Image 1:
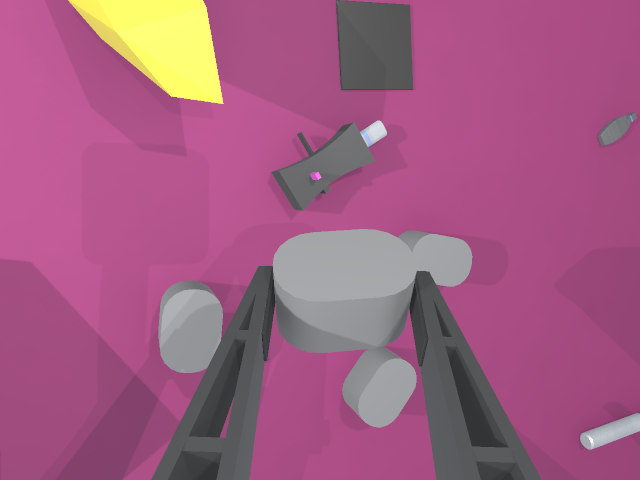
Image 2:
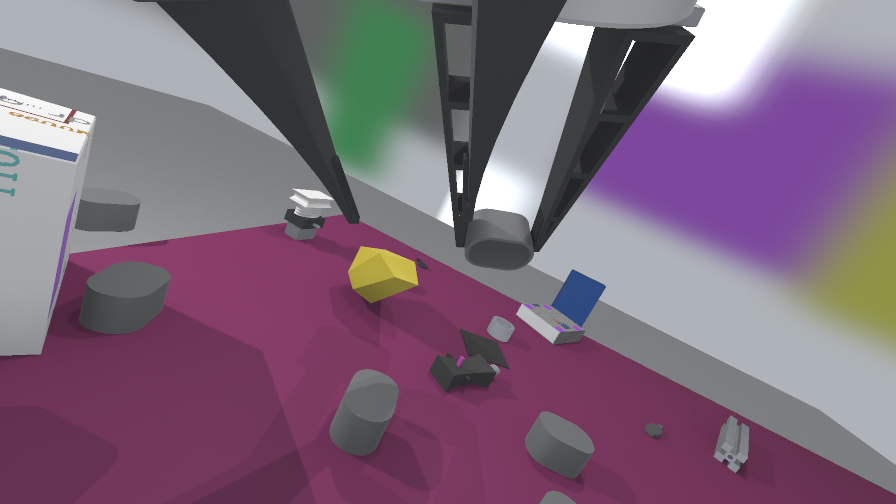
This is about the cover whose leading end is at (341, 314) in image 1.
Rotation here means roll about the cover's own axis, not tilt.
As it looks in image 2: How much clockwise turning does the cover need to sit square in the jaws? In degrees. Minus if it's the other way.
-8.2
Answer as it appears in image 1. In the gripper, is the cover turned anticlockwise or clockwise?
anticlockwise
